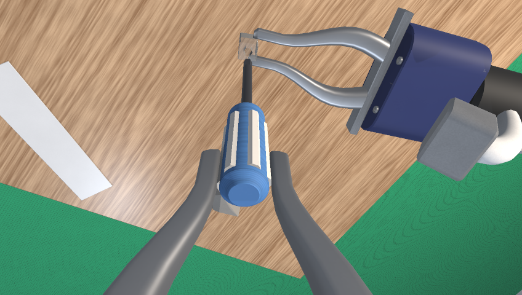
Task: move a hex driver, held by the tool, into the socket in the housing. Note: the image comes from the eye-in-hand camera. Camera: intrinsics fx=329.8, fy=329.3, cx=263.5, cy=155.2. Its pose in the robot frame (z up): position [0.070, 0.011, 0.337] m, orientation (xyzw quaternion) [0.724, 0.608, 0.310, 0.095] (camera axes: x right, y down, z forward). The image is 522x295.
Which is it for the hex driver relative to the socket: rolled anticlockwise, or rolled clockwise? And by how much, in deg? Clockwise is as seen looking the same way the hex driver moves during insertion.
Hard to tell from this view: somewhere between 5° clockwise and 25° anticlockwise. I'd look again from closer, or from another side.
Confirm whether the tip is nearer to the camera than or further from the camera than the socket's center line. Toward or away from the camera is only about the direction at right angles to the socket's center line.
Further
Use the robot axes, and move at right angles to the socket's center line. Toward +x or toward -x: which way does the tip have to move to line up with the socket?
-x
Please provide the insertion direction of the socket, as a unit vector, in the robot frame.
[0.00, 0.29, -0.96]
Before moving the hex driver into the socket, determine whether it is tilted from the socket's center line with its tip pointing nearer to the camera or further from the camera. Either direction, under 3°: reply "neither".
neither
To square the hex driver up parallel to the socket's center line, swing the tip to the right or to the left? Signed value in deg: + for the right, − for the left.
-1
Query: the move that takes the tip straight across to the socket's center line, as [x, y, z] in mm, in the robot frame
[-2.0, 0.4, 0.1]
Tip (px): [247, 62]
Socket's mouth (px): [248, 52]
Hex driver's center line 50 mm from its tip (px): [246, 101]
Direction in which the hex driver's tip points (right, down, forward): [-0.03, -0.58, 0.81]
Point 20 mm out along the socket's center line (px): [248, 63]
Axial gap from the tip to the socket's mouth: 12 mm
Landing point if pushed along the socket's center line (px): [247, 55]
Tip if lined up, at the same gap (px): [248, 58]
